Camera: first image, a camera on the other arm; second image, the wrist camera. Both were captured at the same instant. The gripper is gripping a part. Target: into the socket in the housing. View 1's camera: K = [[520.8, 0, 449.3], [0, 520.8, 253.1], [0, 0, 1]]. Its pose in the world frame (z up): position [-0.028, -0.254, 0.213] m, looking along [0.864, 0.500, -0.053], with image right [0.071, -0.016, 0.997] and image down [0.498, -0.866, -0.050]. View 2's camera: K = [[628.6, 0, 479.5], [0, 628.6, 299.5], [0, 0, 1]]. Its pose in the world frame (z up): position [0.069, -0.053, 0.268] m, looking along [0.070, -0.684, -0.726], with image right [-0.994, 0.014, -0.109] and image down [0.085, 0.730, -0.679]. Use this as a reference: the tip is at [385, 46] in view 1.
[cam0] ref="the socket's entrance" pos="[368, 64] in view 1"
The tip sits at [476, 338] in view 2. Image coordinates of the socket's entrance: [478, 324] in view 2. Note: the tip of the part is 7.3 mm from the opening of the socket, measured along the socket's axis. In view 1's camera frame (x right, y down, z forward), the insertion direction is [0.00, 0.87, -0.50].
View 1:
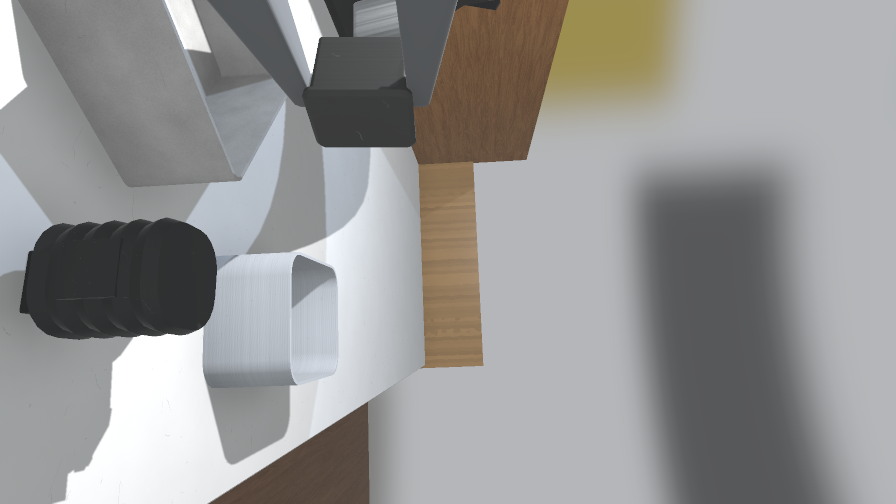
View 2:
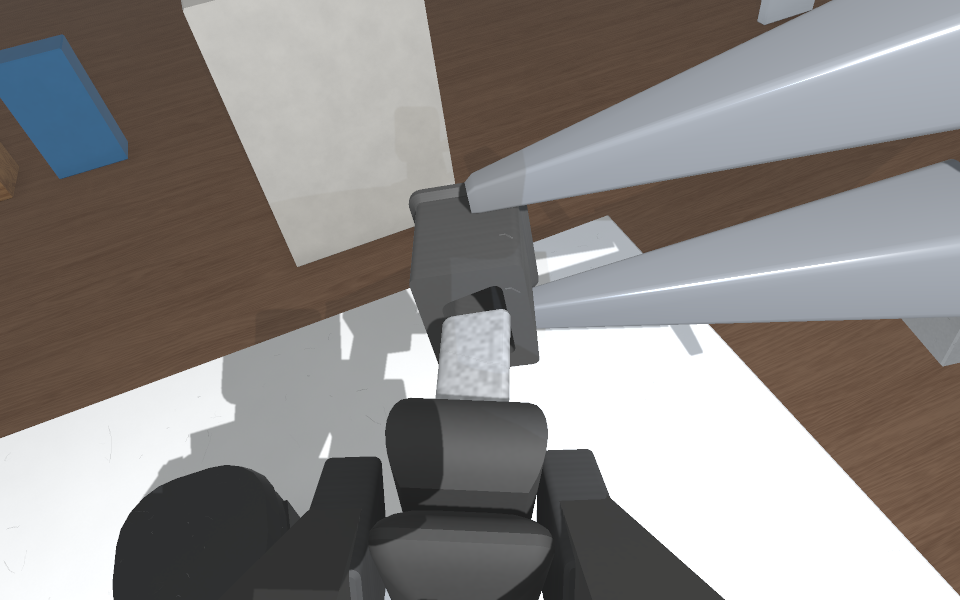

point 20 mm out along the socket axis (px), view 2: [480, 420]
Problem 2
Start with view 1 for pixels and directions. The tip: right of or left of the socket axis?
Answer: right
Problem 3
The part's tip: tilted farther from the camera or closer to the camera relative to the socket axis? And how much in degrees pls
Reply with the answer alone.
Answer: closer, 5.4 deg
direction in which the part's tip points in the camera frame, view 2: [0.04, -0.79, 0.61]
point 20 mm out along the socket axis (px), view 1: [373, 21]
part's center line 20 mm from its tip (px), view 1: [383, 10]
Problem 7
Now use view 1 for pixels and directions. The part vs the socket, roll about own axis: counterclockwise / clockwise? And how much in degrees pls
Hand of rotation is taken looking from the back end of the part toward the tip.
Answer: clockwise, 10.8 deg
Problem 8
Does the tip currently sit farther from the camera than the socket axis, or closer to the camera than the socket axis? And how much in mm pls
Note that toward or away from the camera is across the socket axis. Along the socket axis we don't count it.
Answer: closer, 1.4 mm
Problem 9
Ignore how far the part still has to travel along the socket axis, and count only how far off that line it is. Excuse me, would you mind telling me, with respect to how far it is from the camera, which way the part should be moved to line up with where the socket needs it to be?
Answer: Farther from the camera
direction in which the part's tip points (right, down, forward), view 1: [0.10, 0.82, -0.56]
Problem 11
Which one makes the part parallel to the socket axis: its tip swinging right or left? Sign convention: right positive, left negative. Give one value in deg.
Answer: -4.8
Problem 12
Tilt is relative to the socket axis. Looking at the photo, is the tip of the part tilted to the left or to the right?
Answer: To the right.
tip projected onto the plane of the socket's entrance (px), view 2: [475, 306]
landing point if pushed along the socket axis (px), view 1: [384, 63]
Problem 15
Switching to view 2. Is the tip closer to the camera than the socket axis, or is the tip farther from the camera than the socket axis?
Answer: closer
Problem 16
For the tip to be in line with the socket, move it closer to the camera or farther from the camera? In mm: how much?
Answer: farther, 4.8 mm
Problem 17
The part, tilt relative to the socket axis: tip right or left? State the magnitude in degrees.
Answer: right, 3.2 deg
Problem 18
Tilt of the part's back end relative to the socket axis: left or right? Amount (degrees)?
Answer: left, 3.2 deg
